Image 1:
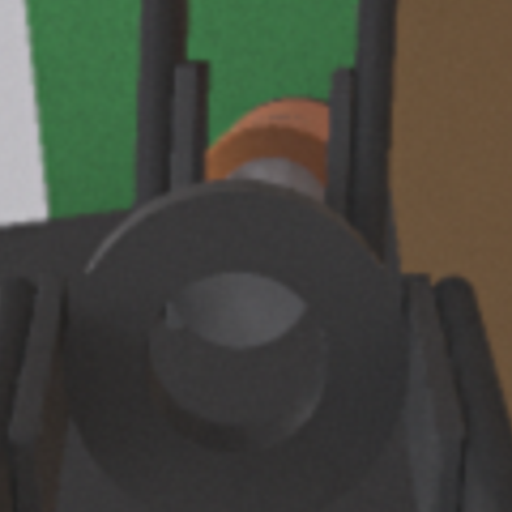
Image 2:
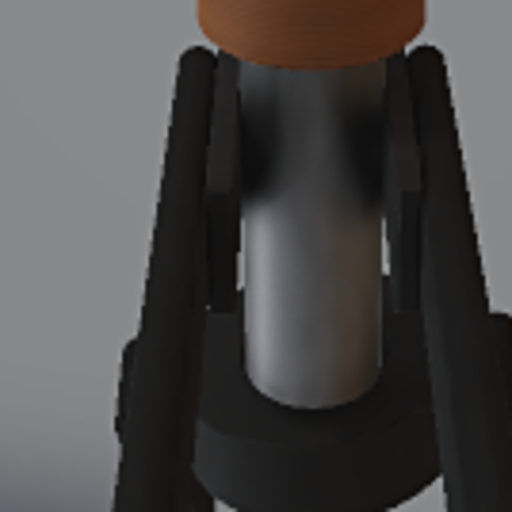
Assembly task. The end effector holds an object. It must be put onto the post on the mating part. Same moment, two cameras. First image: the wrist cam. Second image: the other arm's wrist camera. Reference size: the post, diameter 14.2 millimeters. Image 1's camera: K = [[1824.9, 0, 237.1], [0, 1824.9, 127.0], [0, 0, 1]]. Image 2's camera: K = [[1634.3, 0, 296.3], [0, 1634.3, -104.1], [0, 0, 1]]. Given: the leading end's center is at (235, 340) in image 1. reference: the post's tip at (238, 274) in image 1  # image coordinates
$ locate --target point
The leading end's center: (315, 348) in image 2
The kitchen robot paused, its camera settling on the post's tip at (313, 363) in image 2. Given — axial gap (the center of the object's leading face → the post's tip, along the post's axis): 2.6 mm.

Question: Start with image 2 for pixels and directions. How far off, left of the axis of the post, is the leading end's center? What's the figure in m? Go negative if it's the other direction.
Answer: -0.0001
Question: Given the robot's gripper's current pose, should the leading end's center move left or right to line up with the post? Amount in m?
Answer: left, 0.0001 m
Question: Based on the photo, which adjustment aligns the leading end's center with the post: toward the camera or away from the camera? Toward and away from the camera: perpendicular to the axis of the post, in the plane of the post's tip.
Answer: toward
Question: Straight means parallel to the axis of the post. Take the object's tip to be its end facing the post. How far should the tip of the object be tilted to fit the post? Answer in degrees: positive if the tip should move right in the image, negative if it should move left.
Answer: +6.0°
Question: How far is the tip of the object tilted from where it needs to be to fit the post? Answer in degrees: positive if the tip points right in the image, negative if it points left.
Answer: -6.0°
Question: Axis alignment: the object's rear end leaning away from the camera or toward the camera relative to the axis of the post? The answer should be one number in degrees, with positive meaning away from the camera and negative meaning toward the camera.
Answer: -0.3
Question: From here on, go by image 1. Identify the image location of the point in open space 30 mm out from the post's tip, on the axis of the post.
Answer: (202, 337)
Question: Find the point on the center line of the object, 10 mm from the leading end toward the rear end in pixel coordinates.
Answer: (236, 362)
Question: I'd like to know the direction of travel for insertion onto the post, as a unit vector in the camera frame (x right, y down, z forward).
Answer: [0.10, -0.09, 0.99]
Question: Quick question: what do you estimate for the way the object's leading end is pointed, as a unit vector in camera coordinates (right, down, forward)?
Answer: [-0.01, -0.09, 1.00]
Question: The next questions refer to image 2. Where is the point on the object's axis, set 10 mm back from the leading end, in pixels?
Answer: (324, 422)
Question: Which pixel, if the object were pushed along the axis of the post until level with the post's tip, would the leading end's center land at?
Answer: (314, 328)
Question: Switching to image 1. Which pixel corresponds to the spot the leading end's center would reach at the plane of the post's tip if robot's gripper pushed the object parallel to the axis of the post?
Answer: (238, 334)
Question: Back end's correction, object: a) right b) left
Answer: b
